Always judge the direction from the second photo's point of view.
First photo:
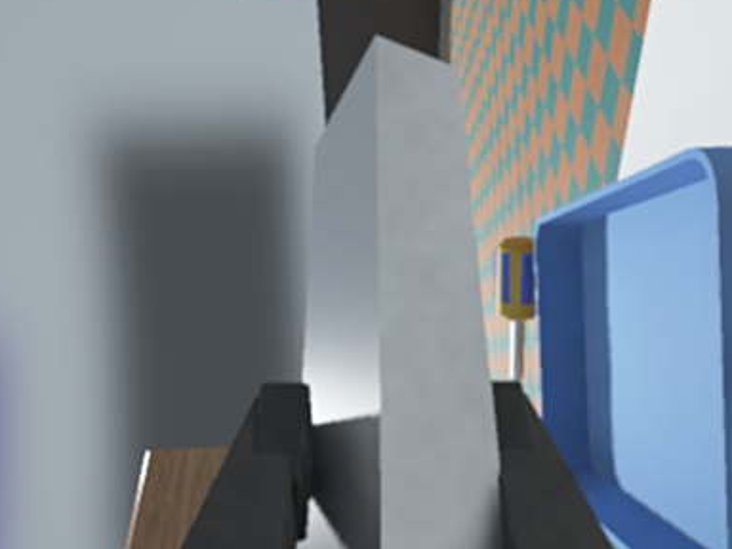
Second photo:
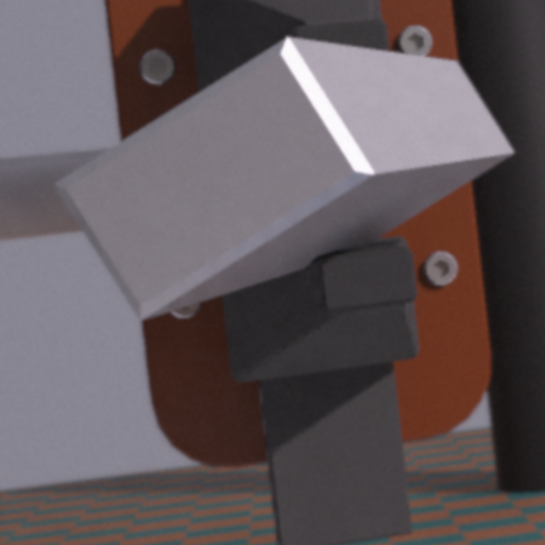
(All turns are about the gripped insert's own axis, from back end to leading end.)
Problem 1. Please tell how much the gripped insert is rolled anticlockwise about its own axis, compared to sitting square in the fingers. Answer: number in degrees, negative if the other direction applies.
26
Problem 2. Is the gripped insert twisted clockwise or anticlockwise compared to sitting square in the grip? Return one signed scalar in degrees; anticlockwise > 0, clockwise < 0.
26
